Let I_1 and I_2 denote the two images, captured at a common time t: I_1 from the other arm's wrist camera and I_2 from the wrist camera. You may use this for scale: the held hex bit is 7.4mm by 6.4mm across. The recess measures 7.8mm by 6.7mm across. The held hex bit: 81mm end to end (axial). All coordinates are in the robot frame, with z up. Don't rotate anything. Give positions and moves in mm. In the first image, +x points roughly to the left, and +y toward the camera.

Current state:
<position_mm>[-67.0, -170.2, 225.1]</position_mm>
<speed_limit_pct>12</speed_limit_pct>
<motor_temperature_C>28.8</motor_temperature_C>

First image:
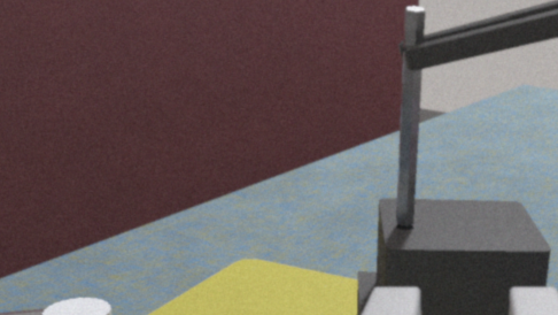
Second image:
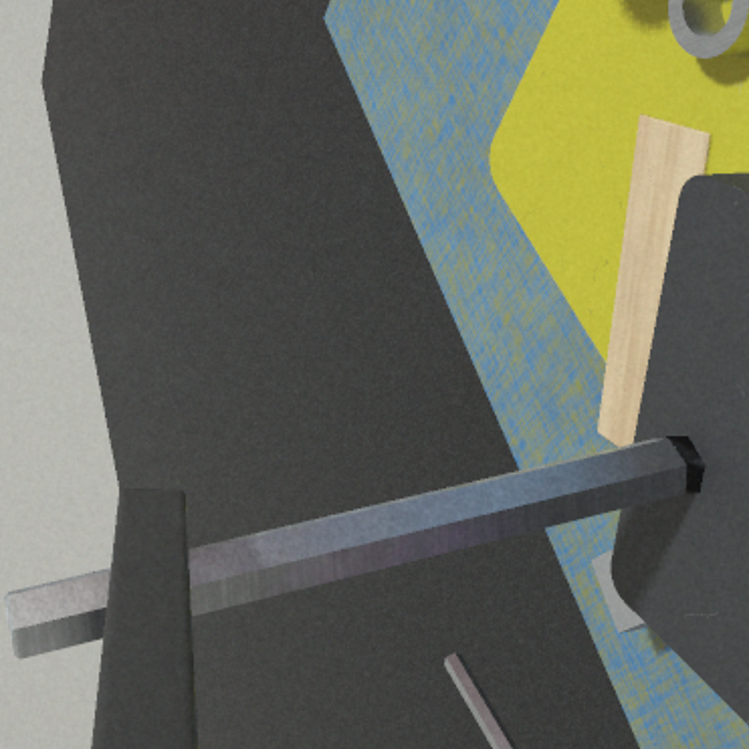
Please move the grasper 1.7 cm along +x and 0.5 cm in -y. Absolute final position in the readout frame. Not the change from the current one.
[-50.0, -175.2, 225.1]
